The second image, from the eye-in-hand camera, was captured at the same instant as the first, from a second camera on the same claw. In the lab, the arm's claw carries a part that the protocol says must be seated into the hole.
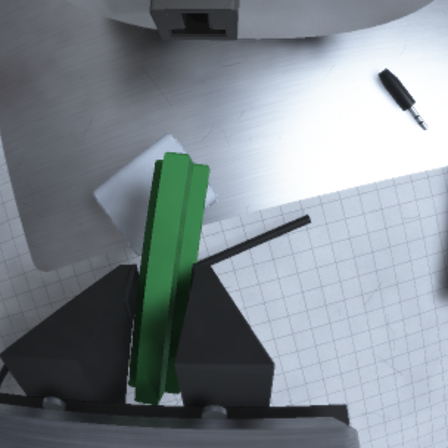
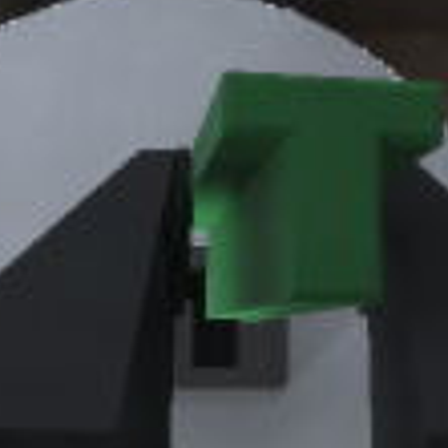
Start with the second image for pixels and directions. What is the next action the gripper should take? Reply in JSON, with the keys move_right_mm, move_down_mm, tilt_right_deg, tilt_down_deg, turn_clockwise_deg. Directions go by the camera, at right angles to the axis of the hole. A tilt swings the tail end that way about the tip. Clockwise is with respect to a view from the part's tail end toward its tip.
{"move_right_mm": -2.4, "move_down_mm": 1.6, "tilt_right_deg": -5, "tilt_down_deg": -8, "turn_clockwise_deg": 0}
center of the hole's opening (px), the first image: (196, 25)
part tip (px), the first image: (181, 158)
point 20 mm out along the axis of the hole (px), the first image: (192, 87)
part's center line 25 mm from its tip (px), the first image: (168, 243)
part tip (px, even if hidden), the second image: (233, 257)
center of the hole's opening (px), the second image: (216, 317)
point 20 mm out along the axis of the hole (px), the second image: (215, 296)
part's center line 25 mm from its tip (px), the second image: (256, 241)
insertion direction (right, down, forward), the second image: [-0.06, 0.25, 0.97]
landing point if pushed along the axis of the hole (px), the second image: (230, 308)
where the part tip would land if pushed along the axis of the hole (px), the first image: (189, 27)
